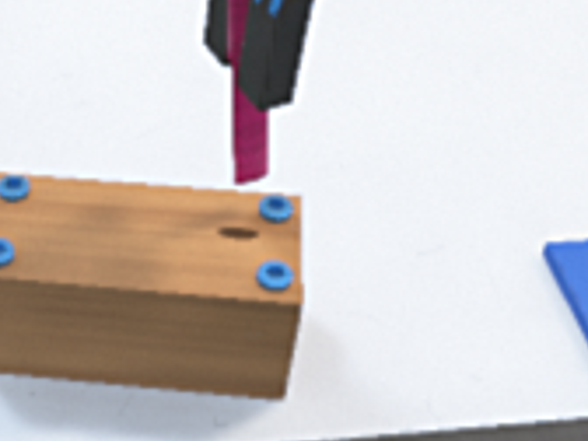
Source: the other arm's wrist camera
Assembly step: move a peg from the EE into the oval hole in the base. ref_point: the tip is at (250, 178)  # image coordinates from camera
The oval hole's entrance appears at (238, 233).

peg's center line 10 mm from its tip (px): (250, 140)
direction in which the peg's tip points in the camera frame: [0.11, 0.70, 0.71]
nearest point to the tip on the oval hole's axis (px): (241, 206)
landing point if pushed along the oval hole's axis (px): (247, 205)
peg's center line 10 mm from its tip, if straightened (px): (255, 140)
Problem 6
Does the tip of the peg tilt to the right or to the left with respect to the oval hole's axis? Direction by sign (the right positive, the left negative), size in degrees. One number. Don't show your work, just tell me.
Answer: 5
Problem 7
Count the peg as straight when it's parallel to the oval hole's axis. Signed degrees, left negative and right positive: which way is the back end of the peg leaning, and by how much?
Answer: -5°
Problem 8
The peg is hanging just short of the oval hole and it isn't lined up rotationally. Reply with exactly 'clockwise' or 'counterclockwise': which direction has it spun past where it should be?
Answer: counterclockwise
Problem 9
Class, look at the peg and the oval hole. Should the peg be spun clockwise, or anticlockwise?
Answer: clockwise
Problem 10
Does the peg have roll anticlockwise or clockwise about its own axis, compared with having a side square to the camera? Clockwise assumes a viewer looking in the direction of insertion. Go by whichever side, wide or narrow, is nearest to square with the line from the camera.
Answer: anticlockwise
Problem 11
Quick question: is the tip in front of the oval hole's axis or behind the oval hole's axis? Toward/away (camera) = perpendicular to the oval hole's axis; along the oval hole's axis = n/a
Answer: behind
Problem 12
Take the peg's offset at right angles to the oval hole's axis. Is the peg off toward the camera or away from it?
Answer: away
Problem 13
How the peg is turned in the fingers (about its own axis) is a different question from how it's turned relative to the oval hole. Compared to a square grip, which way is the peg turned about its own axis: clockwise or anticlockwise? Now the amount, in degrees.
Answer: Unclear from this view: somewhere between 29 degrees clockwise and 0 degrees. A closer look or another angle would help.
